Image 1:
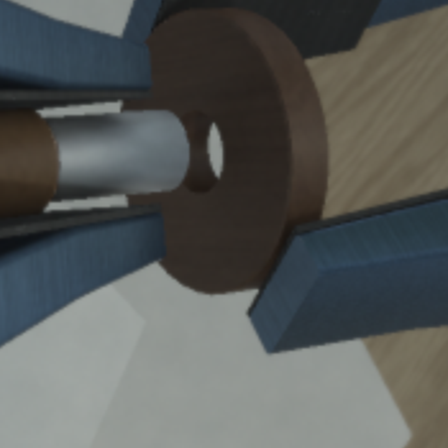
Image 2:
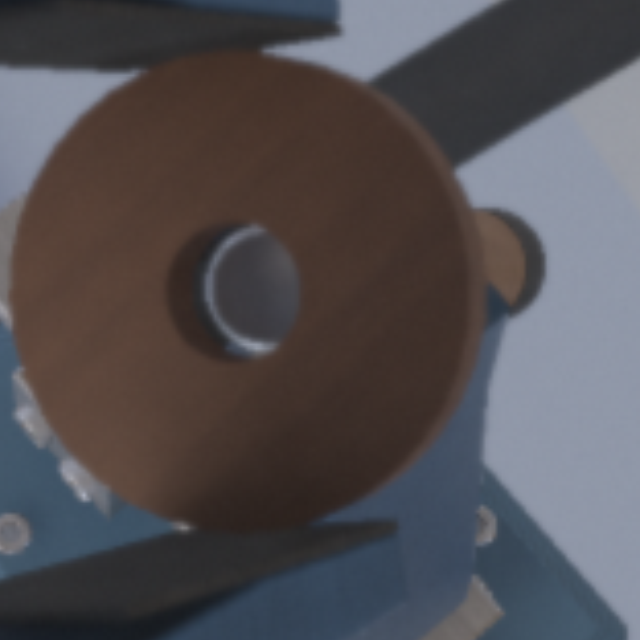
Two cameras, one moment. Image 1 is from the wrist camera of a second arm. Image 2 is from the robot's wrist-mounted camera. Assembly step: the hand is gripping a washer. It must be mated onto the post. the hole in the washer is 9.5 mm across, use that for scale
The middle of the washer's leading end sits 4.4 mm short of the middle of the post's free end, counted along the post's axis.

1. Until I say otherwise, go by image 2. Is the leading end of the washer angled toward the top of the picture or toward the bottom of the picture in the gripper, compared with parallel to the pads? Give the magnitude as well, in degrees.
0°

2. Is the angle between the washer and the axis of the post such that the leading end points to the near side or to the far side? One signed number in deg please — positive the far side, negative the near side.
0

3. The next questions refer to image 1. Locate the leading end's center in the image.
(196, 152)

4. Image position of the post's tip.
(168, 149)

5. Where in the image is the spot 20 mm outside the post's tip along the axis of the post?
(304, 138)

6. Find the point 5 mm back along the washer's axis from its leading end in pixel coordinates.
(231, 149)

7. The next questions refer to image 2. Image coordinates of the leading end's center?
(256, 289)

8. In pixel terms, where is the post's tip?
(264, 288)

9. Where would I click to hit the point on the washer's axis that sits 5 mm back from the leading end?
(233, 292)

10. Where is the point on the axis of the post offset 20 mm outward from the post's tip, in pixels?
(168, 298)

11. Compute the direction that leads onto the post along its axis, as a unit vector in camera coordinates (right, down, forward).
[0.31, 0.00, 0.95]

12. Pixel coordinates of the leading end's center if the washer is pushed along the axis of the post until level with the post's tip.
(275, 287)

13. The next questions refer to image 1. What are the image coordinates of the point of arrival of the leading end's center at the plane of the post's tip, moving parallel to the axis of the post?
(165, 154)
